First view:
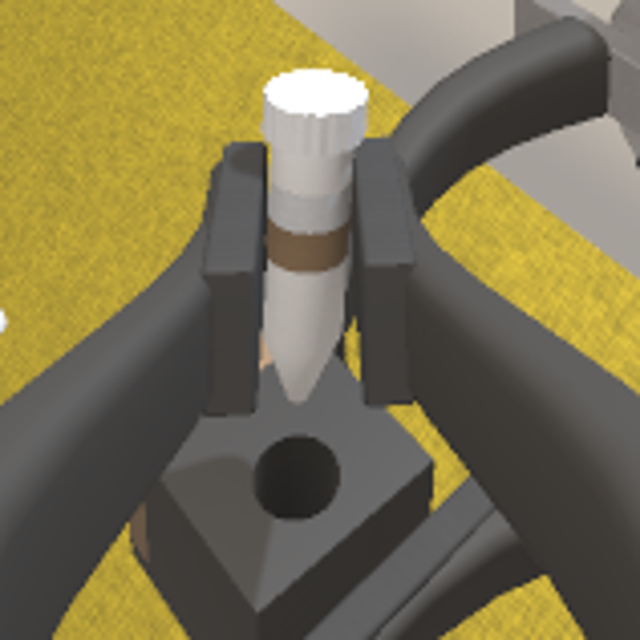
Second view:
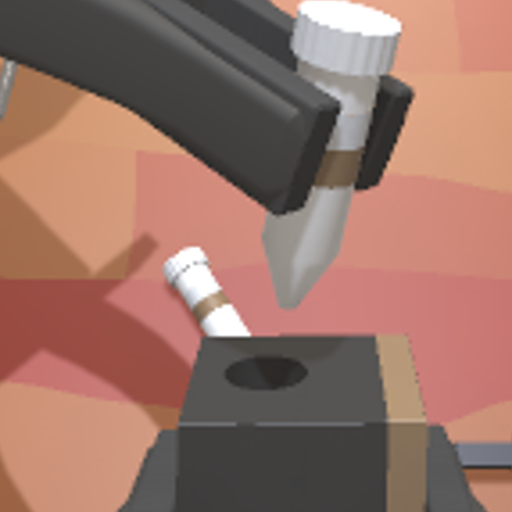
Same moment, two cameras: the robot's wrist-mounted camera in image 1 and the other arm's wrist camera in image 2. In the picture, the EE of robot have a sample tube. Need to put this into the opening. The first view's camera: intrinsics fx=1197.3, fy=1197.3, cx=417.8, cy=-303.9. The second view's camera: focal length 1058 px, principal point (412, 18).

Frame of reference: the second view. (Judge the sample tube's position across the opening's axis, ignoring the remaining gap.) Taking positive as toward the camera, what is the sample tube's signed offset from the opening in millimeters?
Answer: +2.3 mm
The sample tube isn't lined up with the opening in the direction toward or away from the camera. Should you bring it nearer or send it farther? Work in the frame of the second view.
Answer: Farther
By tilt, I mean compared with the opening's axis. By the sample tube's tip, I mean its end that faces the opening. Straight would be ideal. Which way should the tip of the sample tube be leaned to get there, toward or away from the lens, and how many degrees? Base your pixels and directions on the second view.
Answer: Toward the lens, 12°
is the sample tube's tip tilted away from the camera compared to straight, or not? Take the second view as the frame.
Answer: yes
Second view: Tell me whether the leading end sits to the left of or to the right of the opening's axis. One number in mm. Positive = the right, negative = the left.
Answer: 2.7
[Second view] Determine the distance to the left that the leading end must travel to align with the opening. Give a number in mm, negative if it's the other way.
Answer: 2.7
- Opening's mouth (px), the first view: (296, 477)
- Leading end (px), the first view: (297, 395)
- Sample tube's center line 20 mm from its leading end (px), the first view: (306, 250)
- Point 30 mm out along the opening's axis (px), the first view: (297, 306)
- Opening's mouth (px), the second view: (266, 372)
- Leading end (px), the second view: (287, 304)
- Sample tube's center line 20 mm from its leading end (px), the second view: (316, 171)
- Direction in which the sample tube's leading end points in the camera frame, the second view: [-0.22, 0.94, 0.26]
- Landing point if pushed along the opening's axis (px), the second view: (285, 379)
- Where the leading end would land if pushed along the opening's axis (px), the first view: (297, 451)
